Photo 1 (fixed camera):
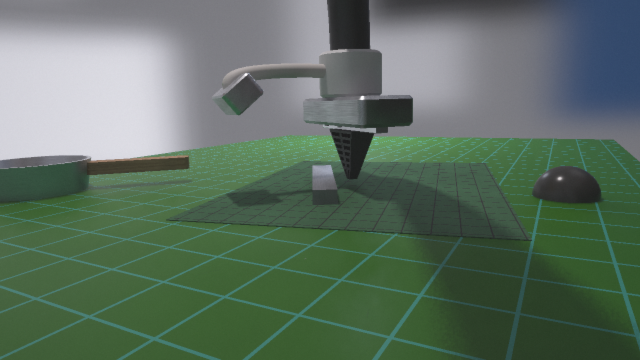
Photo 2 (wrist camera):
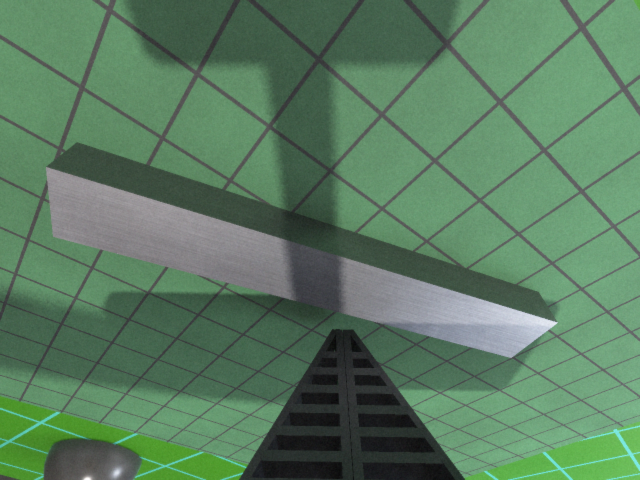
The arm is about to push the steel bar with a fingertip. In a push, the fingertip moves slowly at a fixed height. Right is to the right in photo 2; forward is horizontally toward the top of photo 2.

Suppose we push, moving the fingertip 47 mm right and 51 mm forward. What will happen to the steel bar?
It slides, and turns counterclockwise by about 30° (seen from above).

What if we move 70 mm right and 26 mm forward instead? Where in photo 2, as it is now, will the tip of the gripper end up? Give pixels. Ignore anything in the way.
[556, 290]
